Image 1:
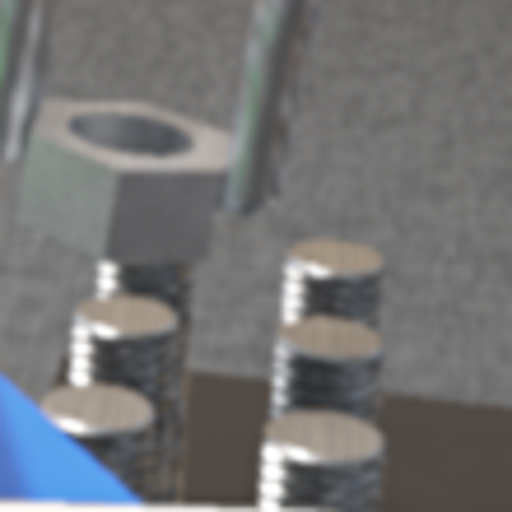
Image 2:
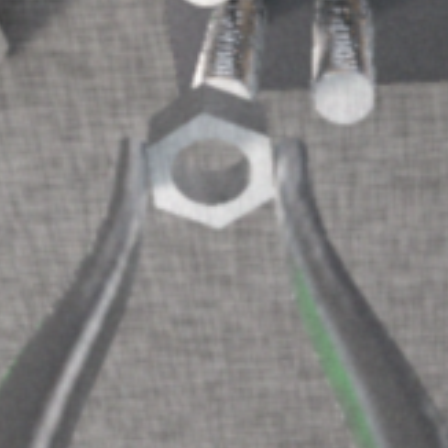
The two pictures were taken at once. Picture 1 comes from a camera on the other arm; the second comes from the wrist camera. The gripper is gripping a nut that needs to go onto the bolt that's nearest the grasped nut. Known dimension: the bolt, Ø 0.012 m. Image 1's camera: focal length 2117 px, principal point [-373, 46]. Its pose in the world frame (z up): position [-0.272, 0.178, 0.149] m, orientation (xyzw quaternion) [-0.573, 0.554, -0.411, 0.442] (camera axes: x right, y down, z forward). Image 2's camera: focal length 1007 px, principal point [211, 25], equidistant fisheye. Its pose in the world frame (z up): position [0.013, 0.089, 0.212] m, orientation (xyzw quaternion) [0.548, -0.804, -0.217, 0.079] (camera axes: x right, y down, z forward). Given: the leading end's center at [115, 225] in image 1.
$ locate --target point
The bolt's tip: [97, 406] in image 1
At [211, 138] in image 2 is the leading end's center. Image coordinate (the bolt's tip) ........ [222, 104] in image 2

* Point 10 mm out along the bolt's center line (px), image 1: [101, 317]
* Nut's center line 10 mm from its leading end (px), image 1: [131, 135]
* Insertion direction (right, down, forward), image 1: [0.02, 0.96, 0.27]
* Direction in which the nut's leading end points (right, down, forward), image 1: [-0.08, 0.95, 0.31]
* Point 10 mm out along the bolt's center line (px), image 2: [216, 132]
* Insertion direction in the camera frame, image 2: [0.11, -0.44, 0.89]
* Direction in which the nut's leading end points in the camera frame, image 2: [0.00, -0.43, 0.90]
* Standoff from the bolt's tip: 19 mm
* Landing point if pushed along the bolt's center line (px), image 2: [222, 84]
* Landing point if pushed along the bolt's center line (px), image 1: [108, 390]
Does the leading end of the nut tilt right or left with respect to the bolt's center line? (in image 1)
Left
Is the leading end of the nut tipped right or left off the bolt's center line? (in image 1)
Left
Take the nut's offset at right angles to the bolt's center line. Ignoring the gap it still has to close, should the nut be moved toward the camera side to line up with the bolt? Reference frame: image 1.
Yes
